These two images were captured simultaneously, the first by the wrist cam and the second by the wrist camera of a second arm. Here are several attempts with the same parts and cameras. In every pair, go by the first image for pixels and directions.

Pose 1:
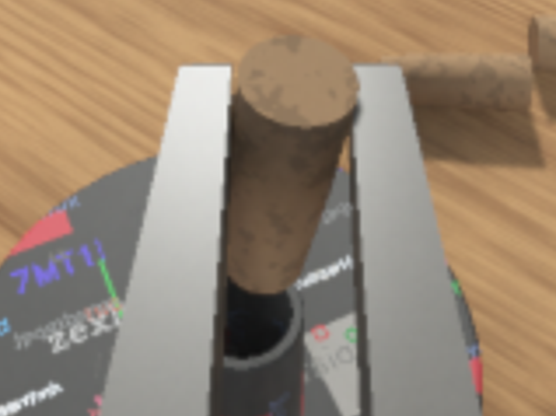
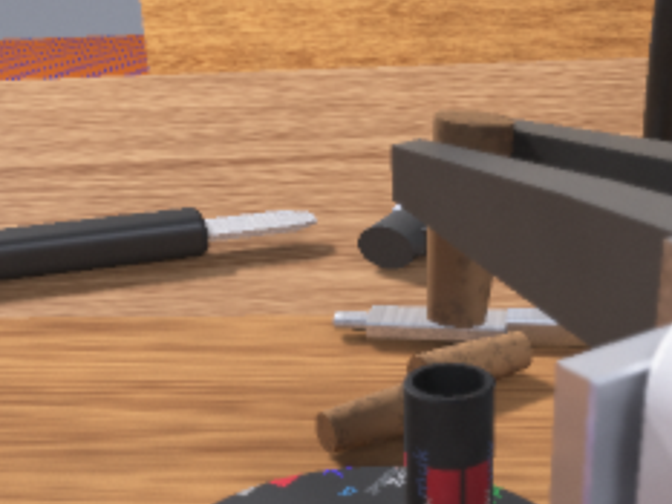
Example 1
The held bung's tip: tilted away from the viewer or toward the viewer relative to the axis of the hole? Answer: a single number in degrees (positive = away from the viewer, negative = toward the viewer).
-1
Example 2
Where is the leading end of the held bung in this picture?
[263, 257]
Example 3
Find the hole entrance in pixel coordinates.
[243, 312]
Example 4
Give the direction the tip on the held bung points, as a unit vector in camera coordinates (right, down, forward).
[-0.13, 0.76, 0.63]

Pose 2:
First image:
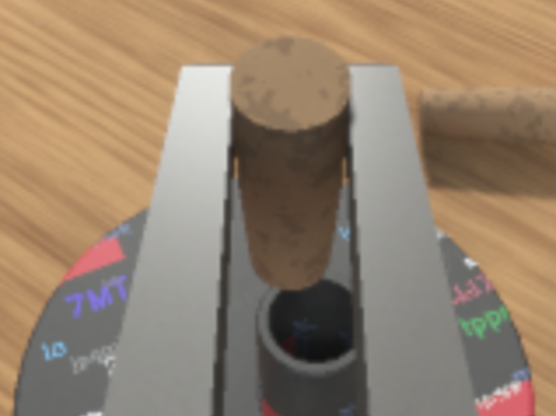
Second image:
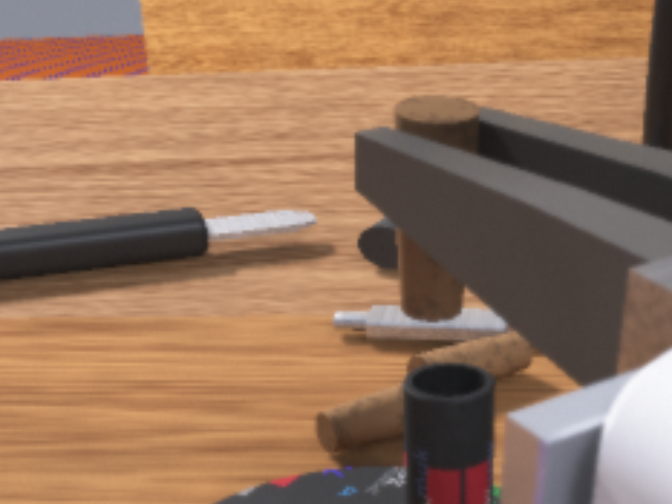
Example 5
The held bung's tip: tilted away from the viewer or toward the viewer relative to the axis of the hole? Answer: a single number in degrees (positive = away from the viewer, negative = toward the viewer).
+3
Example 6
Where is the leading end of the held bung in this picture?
[290, 254]
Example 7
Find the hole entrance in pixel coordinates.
[315, 319]
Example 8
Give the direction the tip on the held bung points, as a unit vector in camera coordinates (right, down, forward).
[0.00, 0.75, 0.66]

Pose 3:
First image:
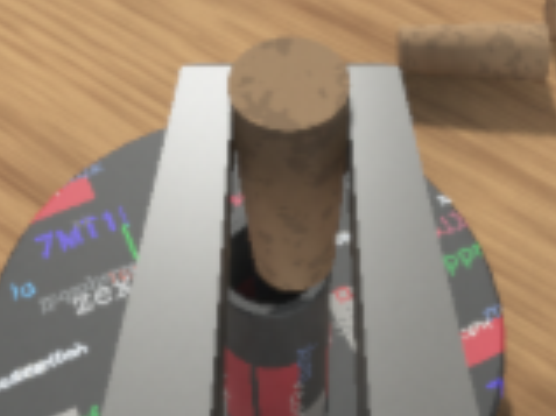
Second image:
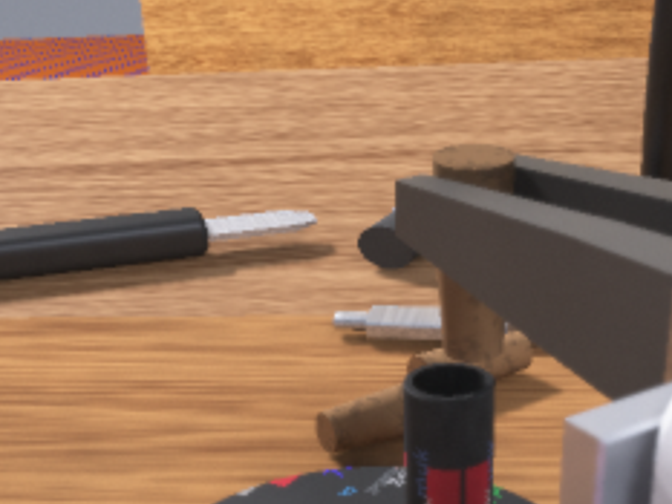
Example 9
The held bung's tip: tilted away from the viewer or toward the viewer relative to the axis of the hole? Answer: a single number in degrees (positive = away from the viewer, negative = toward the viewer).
0
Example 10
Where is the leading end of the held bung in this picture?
[294, 253]
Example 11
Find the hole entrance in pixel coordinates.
[270, 260]
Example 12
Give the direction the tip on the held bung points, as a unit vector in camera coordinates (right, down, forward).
[0.02, 0.75, 0.66]
